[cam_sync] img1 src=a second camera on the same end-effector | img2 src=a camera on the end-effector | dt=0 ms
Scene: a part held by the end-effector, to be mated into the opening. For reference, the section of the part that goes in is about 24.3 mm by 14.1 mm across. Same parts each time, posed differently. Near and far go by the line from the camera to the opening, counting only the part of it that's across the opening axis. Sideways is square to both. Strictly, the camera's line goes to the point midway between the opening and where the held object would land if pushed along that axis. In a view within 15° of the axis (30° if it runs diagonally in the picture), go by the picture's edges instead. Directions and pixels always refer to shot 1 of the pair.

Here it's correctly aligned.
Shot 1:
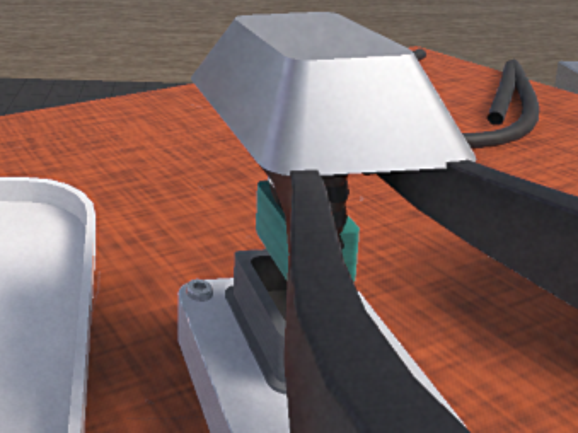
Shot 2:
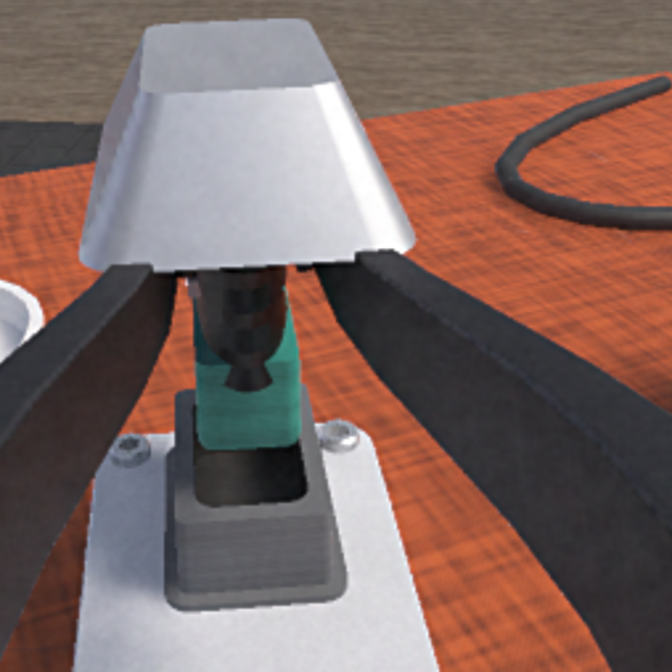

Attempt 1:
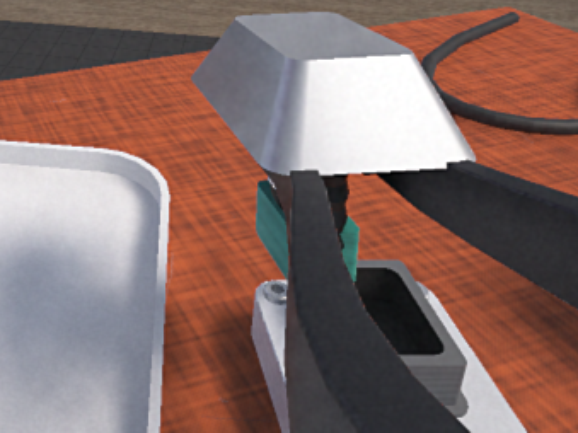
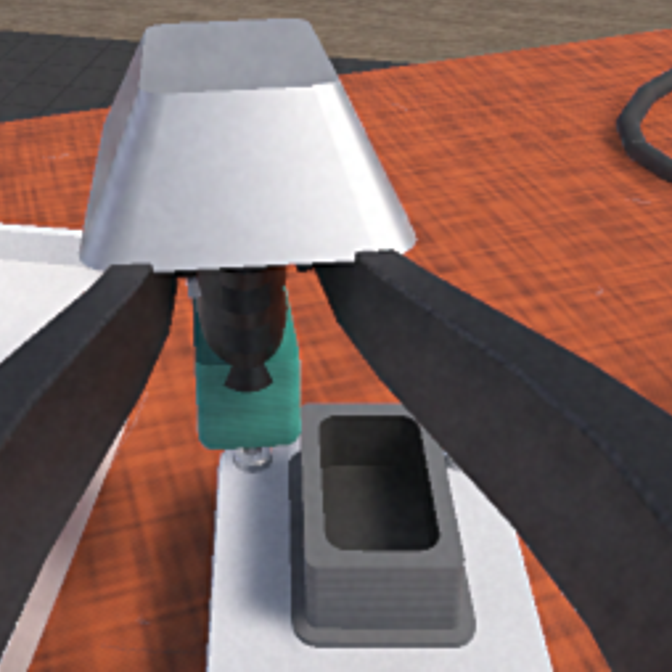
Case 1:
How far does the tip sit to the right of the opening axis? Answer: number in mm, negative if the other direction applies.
-18
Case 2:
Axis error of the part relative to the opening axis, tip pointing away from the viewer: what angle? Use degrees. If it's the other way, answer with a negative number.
-6
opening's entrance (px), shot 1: [385, 307]
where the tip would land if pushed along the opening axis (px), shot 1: [296, 297]
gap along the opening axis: 12 mm
